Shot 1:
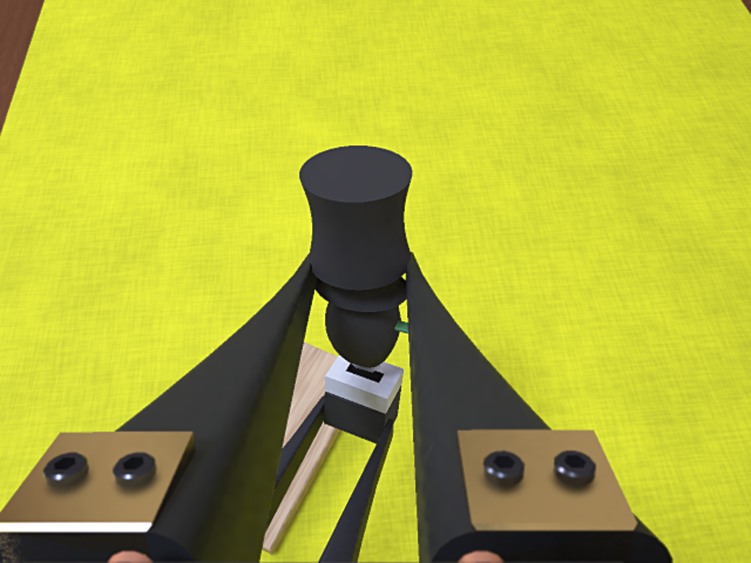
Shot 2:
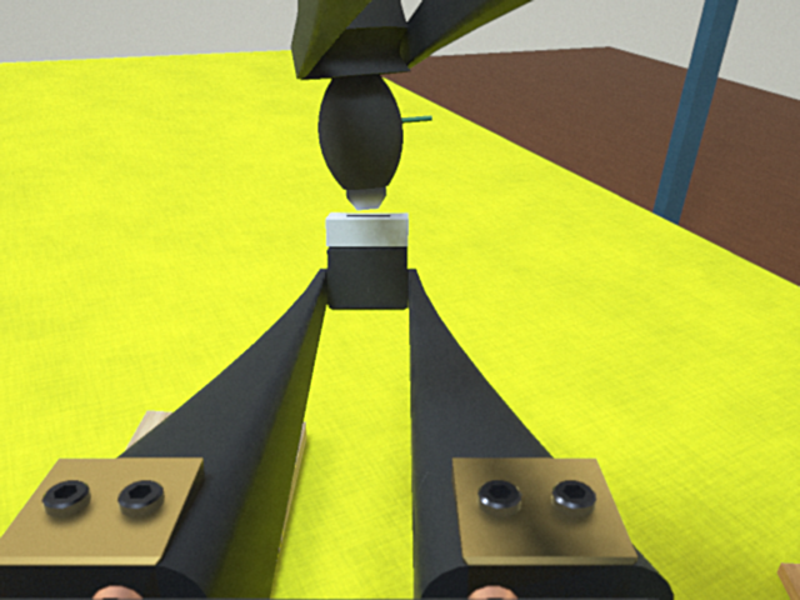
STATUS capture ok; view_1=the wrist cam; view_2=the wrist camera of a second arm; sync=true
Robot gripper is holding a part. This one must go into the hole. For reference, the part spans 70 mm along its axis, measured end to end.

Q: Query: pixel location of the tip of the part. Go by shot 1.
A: (365, 368)
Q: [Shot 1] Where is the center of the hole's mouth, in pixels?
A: (364, 372)
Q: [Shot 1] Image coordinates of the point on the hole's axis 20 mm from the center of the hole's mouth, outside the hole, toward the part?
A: (368, 325)
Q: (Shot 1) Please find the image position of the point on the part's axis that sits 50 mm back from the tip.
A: (358, 237)
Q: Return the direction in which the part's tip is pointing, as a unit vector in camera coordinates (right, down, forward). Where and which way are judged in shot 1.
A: [0.02, 0.77, 0.63]
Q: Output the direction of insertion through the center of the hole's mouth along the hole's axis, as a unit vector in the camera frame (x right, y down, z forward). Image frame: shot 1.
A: [-0.07, 0.78, 0.62]
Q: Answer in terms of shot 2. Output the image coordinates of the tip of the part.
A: (368, 209)
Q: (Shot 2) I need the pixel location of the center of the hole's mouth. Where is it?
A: (368, 216)
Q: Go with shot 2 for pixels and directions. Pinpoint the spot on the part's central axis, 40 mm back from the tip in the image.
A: (353, 47)
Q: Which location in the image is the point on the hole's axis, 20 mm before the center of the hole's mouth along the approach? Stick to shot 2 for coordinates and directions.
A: (367, 137)
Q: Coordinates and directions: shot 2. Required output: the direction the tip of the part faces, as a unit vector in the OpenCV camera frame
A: [0.08, 0.96, 0.27]
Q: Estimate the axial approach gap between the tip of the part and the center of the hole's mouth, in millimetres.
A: 1.8 mm
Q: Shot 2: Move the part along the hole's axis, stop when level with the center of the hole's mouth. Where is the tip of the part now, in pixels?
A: (368, 216)
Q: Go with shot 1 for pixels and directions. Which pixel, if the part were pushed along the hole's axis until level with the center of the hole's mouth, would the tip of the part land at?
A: (365, 371)
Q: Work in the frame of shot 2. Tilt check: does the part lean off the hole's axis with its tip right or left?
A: Right
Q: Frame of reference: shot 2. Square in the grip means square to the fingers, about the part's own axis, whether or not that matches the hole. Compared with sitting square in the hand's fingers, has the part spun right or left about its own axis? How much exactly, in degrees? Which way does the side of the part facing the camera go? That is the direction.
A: Left, 21 degrees
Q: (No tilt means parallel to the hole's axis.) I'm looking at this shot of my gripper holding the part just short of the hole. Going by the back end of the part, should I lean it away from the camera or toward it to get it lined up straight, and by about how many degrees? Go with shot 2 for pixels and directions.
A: Away from the camera, 2°
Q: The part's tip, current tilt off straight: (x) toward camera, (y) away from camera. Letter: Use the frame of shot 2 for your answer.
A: y
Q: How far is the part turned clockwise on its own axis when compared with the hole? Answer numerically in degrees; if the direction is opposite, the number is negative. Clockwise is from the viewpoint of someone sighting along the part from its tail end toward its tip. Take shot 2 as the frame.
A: -1
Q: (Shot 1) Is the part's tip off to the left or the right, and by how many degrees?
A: The right, 5°
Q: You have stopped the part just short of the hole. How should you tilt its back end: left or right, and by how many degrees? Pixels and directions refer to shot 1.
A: Right, 5°
